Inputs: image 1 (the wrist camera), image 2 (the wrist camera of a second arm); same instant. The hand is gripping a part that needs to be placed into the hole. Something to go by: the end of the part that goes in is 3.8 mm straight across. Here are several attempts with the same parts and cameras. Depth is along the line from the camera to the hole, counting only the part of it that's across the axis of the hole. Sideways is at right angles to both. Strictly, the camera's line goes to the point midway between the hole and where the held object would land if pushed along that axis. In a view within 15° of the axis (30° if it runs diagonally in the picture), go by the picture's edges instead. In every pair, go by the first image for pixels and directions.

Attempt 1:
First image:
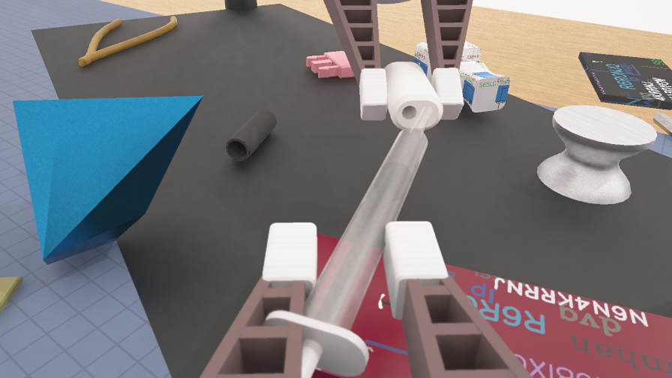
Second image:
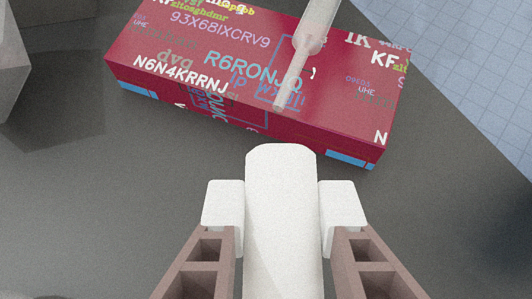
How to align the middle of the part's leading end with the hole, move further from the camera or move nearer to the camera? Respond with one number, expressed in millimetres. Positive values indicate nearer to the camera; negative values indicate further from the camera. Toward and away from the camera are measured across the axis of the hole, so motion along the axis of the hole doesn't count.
-2.9
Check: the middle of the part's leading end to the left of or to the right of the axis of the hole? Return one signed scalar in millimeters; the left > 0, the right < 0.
-6.0
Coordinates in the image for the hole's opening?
[409, 112]
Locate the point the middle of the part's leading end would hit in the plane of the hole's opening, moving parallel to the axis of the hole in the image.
[422, 98]

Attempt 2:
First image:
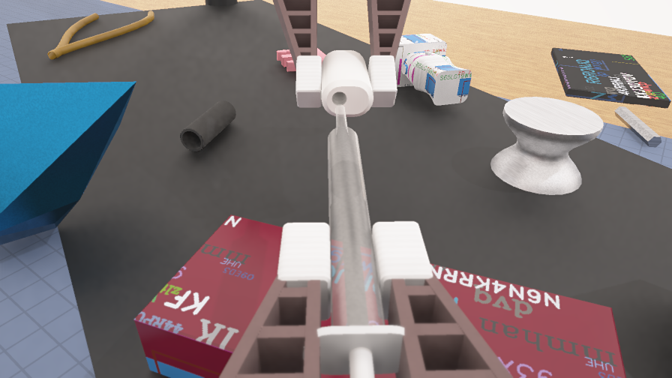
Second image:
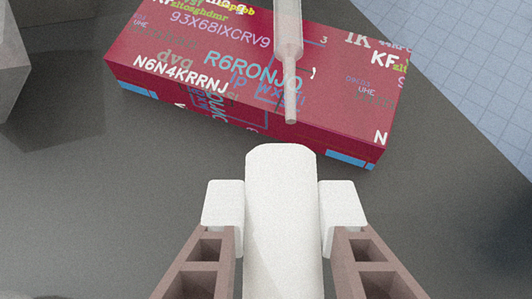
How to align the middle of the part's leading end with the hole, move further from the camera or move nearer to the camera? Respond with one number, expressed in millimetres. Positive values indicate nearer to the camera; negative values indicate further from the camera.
0.0
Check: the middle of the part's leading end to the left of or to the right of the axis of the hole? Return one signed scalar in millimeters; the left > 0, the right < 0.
0.0
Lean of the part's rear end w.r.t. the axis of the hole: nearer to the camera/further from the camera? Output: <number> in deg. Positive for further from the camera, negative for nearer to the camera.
0
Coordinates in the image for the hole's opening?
[339, 98]
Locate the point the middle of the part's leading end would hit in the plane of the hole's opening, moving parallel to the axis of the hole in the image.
[339, 98]

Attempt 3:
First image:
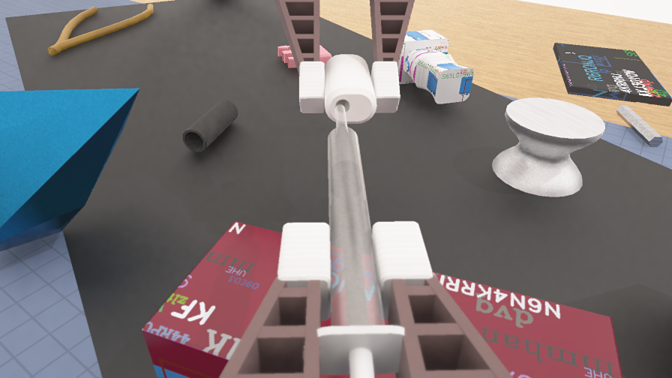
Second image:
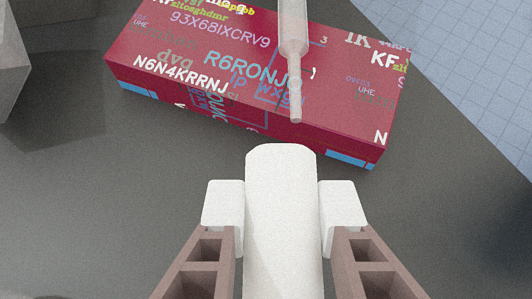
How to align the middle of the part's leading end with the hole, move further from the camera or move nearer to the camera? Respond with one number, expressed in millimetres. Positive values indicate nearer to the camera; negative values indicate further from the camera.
-2.8
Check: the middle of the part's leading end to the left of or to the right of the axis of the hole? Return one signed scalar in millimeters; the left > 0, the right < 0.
1.0
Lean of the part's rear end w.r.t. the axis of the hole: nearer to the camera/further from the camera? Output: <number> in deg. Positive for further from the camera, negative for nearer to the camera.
-1
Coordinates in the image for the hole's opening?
[342, 106]
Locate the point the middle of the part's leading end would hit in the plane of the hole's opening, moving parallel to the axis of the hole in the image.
[339, 99]

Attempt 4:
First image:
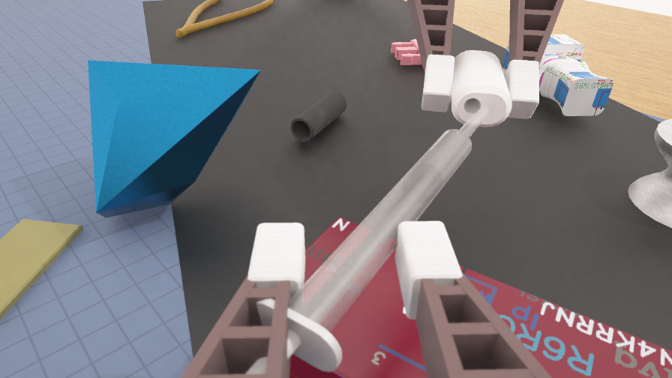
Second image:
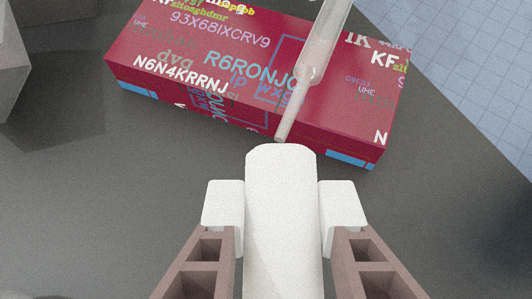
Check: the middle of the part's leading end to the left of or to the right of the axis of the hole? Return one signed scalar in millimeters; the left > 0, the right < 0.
-3.3
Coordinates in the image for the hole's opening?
[472, 106]
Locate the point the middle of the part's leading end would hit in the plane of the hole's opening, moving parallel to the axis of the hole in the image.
[483, 106]
